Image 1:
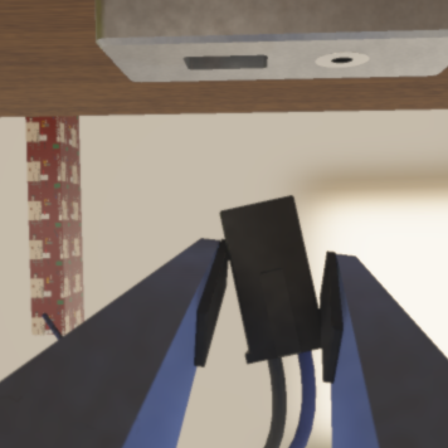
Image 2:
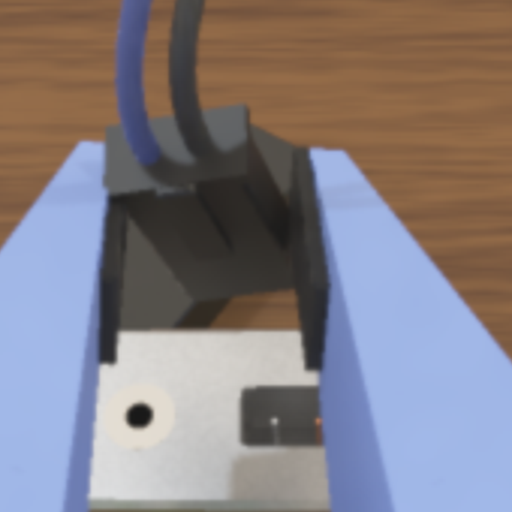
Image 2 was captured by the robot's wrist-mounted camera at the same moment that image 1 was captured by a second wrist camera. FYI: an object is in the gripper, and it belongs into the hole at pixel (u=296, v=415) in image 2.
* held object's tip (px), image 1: (256, 206)
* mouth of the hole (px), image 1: (226, 62)
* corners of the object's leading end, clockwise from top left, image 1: (218, 210), (293, 194), (292, 201), (222, 217)
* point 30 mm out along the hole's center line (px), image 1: (228, 221)
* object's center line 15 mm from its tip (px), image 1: (272, 278)
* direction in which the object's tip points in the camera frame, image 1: [-0.21, -0.97, 0.11]
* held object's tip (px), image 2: (245, 265)
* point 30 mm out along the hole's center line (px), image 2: (286, 294)
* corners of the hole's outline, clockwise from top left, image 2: (240, 386), (352, 385), (354, 446), (238, 446)
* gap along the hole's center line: 27.0 mm
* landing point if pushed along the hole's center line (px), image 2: (258, 374)
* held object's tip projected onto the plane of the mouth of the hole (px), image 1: (255, 71)

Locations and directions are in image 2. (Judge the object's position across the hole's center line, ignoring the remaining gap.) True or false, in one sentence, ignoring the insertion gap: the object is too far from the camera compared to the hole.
True, it is too far from the camera.

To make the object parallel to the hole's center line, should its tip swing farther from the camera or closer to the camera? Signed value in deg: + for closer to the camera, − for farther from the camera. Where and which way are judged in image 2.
8

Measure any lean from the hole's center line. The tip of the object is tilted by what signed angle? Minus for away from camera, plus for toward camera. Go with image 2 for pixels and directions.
-8°

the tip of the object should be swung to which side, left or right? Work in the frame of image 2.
left

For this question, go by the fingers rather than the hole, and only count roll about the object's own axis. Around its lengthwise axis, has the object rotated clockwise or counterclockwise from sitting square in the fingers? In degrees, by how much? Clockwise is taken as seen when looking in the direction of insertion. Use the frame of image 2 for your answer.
1 degree counterclockwise
